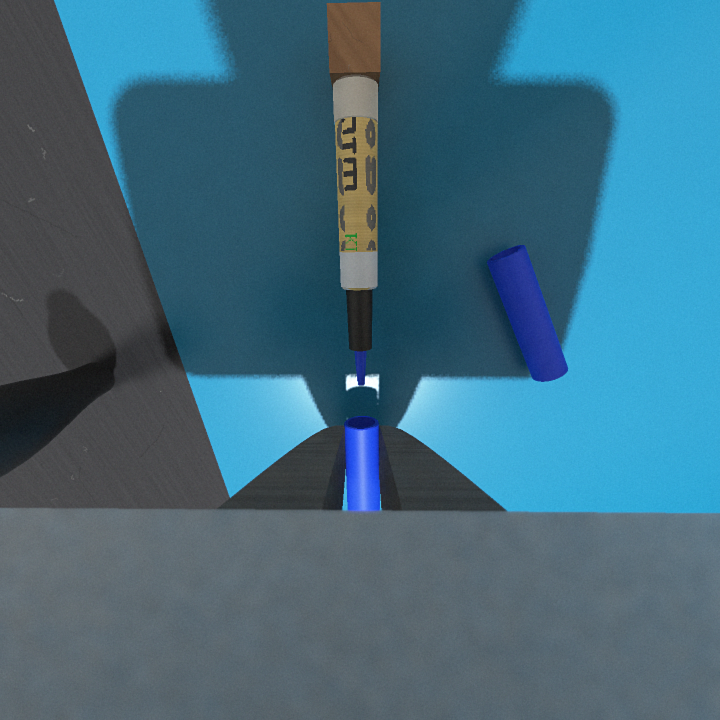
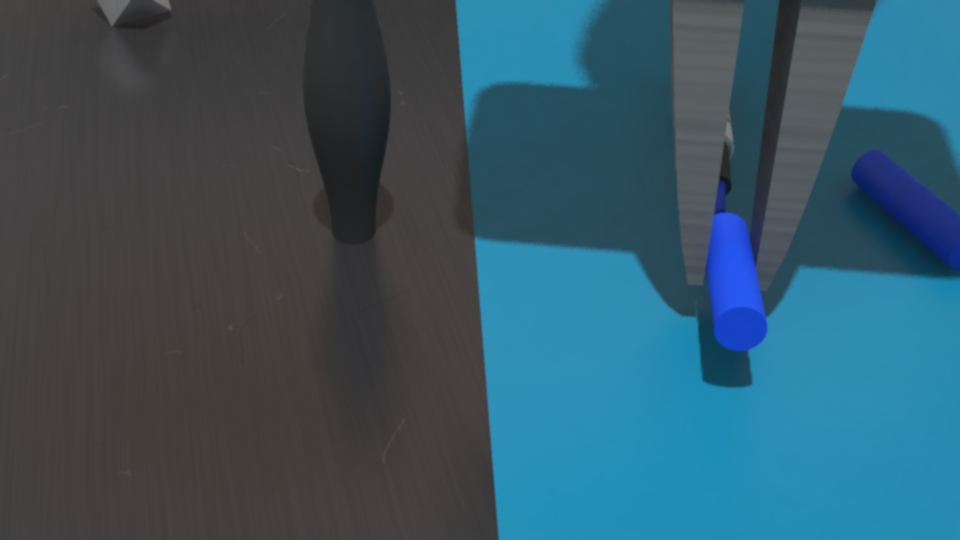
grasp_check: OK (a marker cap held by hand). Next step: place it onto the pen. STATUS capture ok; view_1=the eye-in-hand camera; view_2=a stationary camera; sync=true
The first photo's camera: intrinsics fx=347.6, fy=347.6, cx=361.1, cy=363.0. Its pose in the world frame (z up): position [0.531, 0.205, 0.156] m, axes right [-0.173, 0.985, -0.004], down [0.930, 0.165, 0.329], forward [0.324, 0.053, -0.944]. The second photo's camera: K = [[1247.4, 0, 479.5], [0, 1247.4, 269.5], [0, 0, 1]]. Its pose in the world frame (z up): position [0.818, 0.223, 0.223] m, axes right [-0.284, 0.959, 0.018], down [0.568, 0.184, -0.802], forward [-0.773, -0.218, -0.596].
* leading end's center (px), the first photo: [361, 422]
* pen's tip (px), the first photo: [361, 384]
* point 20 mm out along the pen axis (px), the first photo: [362, 443]
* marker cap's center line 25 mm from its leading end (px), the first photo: [363, 496]
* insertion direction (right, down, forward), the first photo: [-0.02, -0.94, -0.33]
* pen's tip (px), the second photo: [720, 212]
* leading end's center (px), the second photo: [724, 232]
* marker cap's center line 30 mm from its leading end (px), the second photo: [736, 303]
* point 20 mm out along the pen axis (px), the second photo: [725, 263]
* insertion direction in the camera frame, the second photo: [0.10, -0.59, 0.80]
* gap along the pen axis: 11 mm
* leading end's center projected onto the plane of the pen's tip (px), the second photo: [721, 204]
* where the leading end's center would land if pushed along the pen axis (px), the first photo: [360, 387]
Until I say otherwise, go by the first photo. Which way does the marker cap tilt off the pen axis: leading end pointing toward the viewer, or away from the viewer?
away
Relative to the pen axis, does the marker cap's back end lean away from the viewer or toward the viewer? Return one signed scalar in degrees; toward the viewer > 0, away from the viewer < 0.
6
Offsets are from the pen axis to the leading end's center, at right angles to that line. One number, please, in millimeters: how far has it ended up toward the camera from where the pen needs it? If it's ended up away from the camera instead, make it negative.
+2 mm
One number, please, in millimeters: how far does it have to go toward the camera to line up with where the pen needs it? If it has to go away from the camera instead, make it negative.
-2 mm
